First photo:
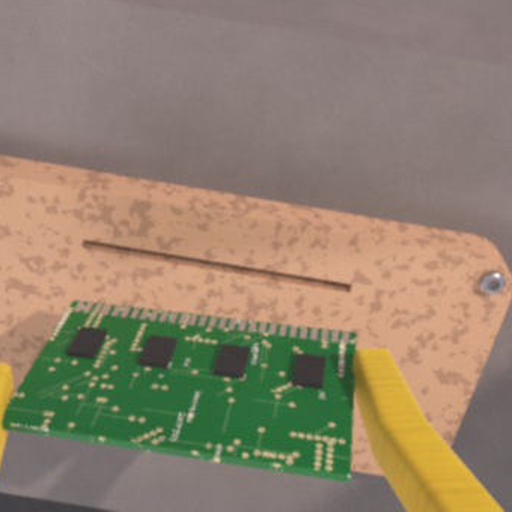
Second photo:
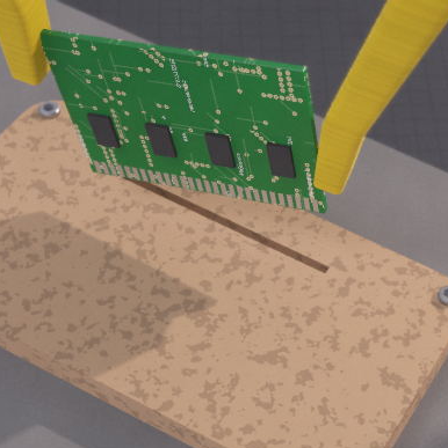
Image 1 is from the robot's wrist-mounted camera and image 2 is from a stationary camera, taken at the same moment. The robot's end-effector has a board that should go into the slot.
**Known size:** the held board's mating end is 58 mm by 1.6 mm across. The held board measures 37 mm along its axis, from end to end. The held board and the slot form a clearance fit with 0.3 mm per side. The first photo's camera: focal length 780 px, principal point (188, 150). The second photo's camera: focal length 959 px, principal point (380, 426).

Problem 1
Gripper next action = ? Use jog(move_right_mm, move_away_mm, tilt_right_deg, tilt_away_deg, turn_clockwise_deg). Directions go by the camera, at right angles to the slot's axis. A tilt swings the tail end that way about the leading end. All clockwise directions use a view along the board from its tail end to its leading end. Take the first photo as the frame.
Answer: jog(0.9, -3.6, 9, 2, 10)
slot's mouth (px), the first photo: (217, 266)
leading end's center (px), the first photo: (209, 318)
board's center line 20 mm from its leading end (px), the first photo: (188, 382)
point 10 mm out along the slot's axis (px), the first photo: (215, 293)
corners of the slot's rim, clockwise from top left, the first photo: (84, 239), (351, 284), (348, 292), (83, 248)
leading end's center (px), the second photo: (207, 190)
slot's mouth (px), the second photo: (221, 220)
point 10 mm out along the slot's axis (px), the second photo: (218, 191)
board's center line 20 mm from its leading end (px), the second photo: (186, 118)
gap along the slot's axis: 13.6 mm
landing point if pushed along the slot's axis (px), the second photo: (211, 229)
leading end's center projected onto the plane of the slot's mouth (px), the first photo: (212, 279)
